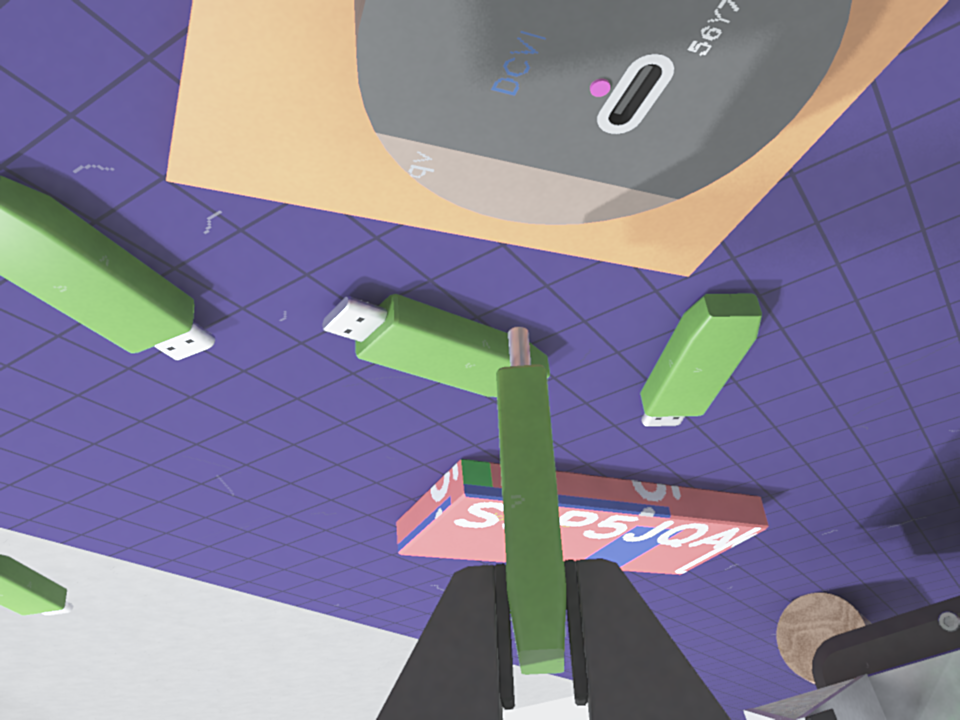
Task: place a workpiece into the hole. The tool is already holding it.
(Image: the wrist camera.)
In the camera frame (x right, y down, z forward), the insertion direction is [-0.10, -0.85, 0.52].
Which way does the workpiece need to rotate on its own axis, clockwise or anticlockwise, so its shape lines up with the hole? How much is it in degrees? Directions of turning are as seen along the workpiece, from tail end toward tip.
26 deg clockwise
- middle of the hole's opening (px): (634, 95)
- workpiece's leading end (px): (519, 344)
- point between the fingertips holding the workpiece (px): (535, 567)
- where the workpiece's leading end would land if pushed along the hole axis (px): (510, 288)

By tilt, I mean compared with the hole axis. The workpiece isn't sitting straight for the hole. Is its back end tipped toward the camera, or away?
Toward

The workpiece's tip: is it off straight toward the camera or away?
Away, by 3°.

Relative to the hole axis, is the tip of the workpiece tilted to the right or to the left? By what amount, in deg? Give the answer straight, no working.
3 deg right

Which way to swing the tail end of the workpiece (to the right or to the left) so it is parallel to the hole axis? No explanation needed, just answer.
right

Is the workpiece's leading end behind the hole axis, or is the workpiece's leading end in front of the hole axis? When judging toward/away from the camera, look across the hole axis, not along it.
behind
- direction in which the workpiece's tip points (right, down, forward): [-0.03, -0.83, 0.56]
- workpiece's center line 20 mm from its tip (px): (529, 485)
